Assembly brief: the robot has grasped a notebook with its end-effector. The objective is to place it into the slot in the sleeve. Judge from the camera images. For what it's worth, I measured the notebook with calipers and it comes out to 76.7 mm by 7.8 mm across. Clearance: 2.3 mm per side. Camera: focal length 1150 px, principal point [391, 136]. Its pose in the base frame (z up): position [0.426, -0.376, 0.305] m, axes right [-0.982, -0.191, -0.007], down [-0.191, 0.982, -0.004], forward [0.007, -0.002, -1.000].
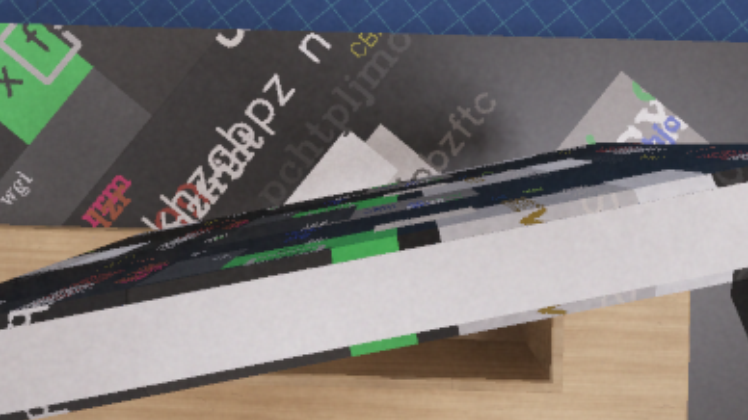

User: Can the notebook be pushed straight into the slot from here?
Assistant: Not yet. Roll the notebook 12.7° clockwise, as seen from its rear end. Shift the notebook 10.4 mm left and 21.9 mm down in the image. Then push it straight in.
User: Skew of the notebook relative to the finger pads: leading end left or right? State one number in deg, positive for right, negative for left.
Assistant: 0.0
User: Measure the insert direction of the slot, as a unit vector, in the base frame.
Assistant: [0.00, 0.00, -1.00]
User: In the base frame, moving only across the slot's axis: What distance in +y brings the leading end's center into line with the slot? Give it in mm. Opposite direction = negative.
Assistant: +23.5
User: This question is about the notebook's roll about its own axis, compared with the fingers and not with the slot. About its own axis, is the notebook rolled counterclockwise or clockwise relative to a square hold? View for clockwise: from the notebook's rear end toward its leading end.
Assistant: Counterclockwise
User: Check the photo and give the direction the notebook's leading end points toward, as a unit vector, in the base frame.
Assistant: [0.00, 0.00, -1.00]
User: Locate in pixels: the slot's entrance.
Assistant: [311, 337]
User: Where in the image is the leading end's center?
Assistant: [372, 211]
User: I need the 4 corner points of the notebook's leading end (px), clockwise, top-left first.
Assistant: [144, 238], [594, 149], [601, 183], [150, 272]
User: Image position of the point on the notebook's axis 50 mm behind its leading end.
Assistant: [362, 236]
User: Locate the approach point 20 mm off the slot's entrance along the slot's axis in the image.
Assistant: [302, 360]
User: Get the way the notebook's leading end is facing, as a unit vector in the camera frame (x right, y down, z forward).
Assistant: [0.01, 0.00, 1.00]
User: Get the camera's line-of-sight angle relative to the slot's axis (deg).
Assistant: 10.6°
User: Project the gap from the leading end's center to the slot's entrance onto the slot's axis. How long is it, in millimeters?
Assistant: Unclear from nearly end-on: about 0 to 10 mm. A look from the side would settle it.
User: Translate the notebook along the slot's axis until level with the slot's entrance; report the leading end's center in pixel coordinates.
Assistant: [373, 209]
